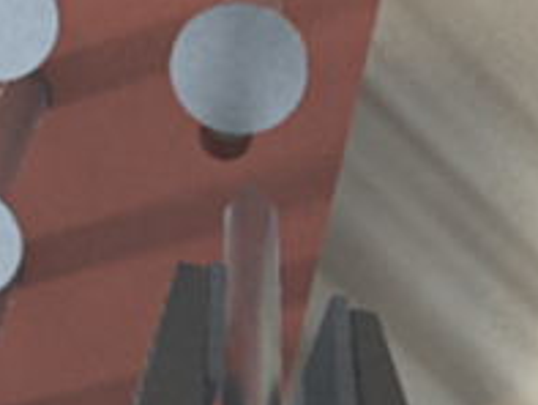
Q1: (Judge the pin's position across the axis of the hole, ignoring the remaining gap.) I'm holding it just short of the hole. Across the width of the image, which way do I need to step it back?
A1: To the left.
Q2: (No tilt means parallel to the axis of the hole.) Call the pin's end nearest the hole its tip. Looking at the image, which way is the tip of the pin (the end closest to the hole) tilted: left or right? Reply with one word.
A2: left
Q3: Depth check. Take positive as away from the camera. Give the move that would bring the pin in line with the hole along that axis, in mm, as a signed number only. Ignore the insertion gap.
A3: -1
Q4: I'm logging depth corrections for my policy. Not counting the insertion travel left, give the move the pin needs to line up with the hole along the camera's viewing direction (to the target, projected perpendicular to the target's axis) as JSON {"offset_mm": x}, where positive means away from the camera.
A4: {"offset_mm": -1}
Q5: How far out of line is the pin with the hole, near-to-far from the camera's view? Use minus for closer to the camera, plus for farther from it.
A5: +1 mm
